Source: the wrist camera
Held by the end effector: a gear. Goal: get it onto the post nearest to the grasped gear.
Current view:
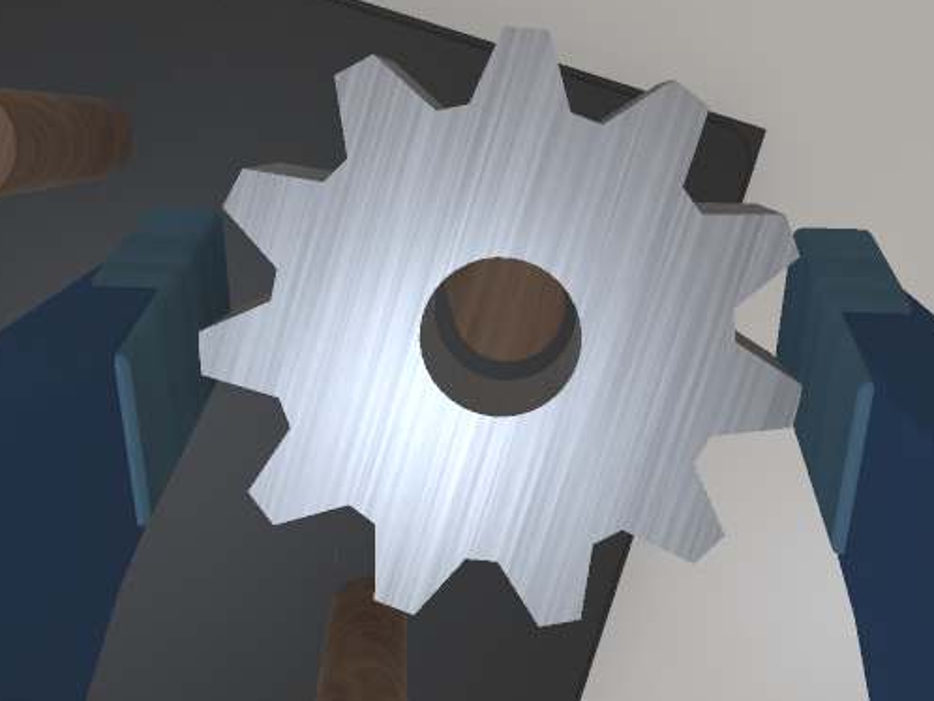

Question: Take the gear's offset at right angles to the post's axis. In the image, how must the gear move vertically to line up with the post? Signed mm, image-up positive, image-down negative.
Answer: -2 mm
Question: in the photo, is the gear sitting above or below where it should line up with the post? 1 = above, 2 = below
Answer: 1
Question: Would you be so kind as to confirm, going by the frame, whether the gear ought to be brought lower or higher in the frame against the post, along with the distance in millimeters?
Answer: Lower, 2 mm
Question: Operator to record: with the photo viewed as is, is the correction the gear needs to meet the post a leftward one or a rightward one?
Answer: Rightward
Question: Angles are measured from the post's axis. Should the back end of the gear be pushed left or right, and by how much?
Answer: Right, 7°
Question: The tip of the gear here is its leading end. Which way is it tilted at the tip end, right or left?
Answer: right
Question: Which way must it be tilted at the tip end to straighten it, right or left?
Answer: left
